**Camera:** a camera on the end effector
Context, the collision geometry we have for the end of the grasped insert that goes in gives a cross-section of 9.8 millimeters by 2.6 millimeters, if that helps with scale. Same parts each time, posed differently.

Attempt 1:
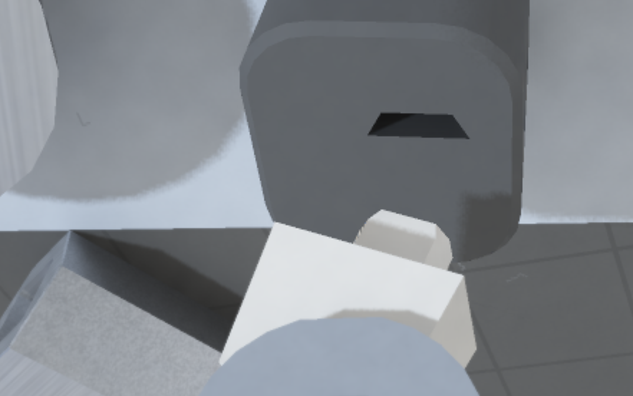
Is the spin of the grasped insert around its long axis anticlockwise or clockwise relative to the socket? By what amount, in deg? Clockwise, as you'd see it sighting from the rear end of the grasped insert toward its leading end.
Anticlockwise, 2°

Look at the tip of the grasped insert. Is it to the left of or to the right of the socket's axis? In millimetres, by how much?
Right, 0.9 mm
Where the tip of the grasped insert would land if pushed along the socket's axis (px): [423, 138]
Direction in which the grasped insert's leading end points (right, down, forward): [0.37, -0.74, 0.57]

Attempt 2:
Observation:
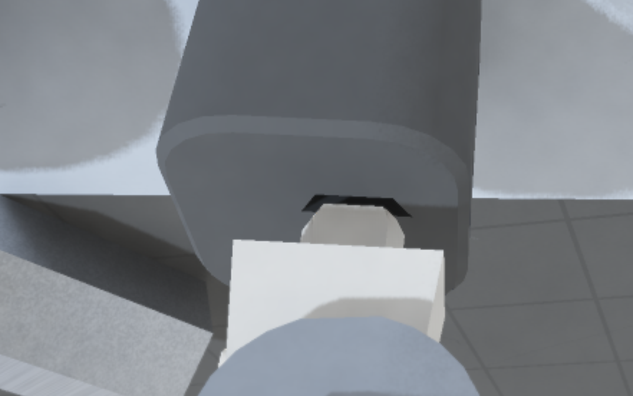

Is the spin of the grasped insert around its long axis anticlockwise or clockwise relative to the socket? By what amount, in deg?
0°

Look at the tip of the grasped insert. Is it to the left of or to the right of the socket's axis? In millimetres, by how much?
0.0 mm
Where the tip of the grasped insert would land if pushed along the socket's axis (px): [355, 205]
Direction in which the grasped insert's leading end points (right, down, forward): [0.06, -0.81, 0.59]

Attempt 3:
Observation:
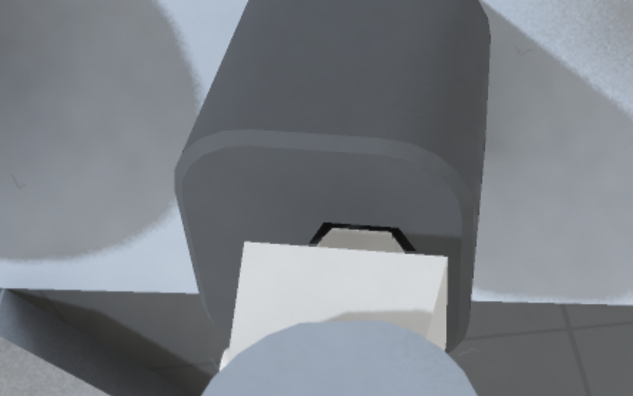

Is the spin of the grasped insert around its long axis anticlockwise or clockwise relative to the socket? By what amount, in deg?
0°

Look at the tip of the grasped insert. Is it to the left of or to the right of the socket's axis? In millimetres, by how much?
0.0 mm
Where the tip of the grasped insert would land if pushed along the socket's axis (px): [361, 236]
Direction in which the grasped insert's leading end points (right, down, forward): [0.08, -0.66, 0.75]

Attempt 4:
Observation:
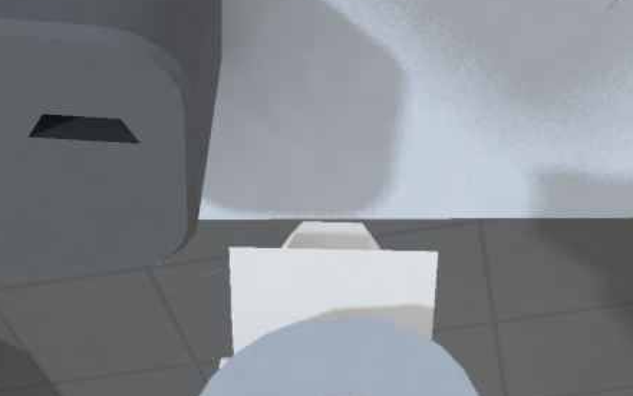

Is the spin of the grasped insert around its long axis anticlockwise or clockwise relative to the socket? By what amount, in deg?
Anticlockwise, 2°

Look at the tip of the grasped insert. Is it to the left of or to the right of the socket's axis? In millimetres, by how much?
Right, 24.9 mm
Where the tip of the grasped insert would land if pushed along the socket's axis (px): [332, 154]
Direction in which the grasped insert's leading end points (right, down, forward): [-0.08, -0.72, 0.69]

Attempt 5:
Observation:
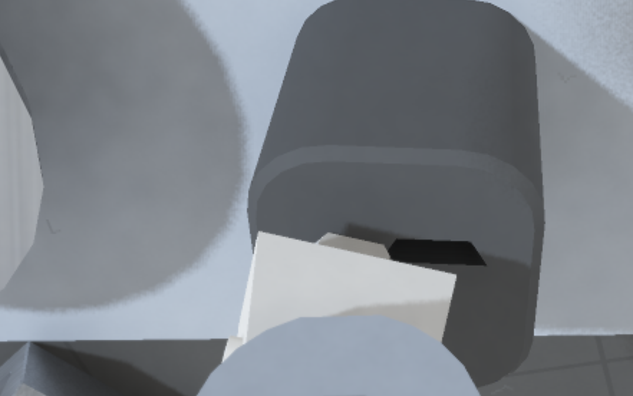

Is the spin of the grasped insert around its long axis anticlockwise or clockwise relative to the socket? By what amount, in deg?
Clockwise, 14°

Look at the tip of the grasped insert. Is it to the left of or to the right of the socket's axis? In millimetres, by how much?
Left, 7.9 mm
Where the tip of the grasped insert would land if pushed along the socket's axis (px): [354, 243]
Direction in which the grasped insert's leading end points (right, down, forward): [0.03, -0.60, 0.80]

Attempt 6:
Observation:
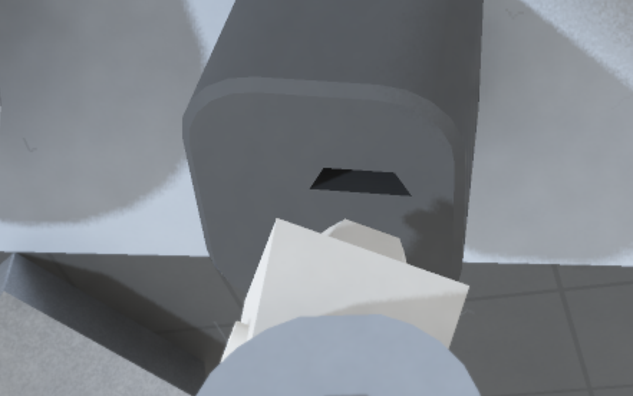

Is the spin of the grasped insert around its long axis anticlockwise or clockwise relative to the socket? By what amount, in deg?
Clockwise, 20°

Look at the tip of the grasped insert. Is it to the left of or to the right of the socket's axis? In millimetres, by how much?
Right, 2.0 mm
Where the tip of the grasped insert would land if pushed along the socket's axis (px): [379, 182]
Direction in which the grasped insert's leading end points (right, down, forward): [0.13, -0.66, 0.74]

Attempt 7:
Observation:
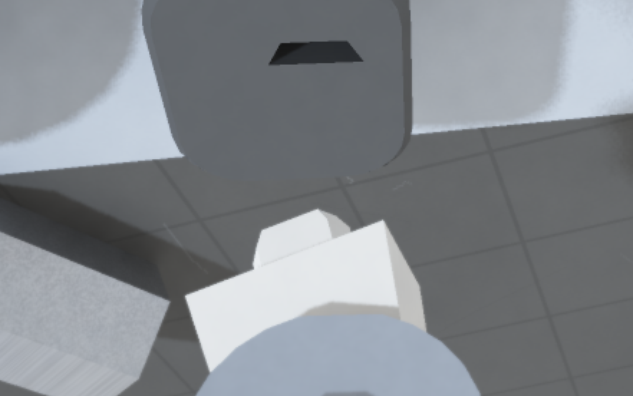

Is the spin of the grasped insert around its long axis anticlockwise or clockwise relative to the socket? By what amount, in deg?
Anticlockwise, 15°

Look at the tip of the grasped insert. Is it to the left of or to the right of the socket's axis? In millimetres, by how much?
Left, 1.5 mm
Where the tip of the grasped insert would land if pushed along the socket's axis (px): [301, 52]
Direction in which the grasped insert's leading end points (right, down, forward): [-0.29, -0.75, 0.60]

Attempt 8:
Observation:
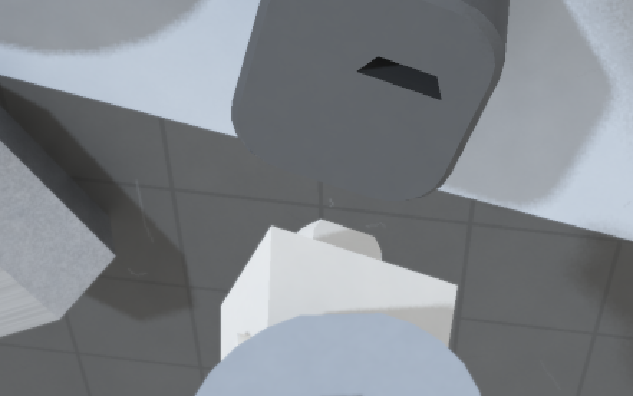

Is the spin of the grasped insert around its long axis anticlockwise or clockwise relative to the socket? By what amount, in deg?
Clockwise, 9°

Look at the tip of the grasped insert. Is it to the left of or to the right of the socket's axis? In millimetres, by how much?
Left, 2.7 mm
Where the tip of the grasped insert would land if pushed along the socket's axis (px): [382, 67]
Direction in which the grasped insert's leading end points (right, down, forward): [-0.02, -0.70, 0.72]
